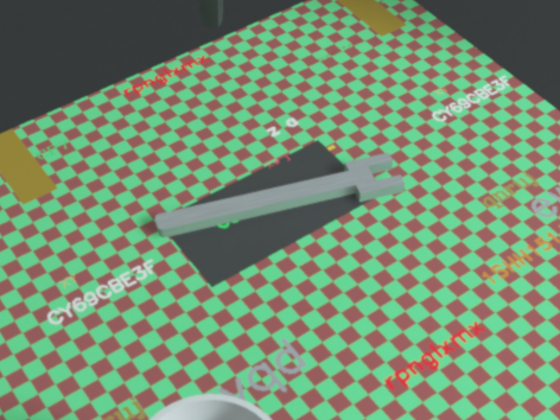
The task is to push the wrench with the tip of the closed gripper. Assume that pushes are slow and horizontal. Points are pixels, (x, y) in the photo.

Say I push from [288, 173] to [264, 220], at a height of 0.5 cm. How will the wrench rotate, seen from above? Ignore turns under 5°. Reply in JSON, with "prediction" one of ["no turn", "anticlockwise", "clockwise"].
{"prediction": "anticlockwise"}
